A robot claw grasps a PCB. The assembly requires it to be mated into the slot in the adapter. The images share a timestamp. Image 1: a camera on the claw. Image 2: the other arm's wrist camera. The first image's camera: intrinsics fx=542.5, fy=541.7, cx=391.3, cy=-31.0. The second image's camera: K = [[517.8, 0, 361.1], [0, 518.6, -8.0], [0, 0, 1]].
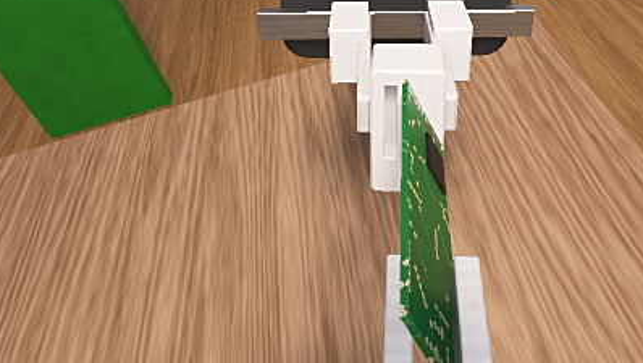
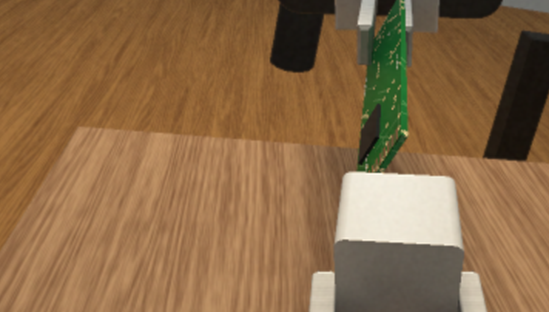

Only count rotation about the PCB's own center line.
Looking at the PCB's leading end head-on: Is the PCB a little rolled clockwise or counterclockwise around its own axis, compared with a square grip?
Clockwise

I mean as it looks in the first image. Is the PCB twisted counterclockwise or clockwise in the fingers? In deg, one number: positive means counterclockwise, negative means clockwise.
25

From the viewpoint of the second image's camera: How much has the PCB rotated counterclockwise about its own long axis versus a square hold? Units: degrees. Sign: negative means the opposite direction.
-25

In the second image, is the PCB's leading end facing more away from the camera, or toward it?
Toward

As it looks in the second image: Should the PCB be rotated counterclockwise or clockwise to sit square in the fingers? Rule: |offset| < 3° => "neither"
Counterclockwise
